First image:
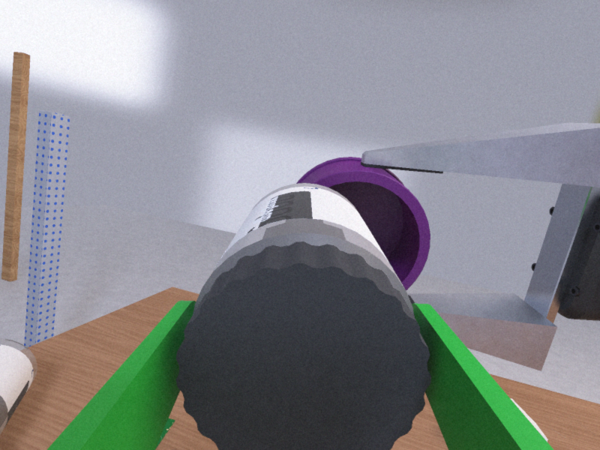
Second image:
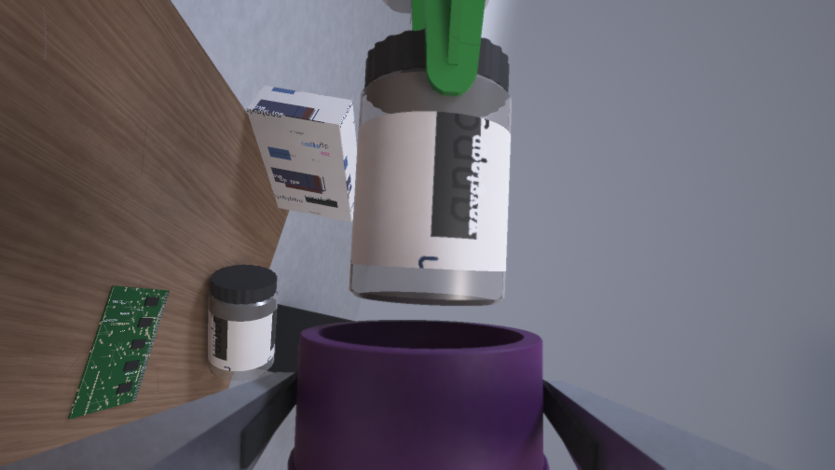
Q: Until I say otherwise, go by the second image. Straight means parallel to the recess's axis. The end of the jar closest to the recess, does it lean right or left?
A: It leans left.
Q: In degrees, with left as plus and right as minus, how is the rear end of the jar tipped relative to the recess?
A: -1.7°
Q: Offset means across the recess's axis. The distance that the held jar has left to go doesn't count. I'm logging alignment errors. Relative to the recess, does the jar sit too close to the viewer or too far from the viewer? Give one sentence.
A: It sits too far from the viewer.
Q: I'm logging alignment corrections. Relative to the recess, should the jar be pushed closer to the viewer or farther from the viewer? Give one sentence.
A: It should be pushed closer to the viewer.
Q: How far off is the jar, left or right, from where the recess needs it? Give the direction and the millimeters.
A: 1.6 mm right
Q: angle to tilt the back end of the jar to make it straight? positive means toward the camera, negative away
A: -2.0°
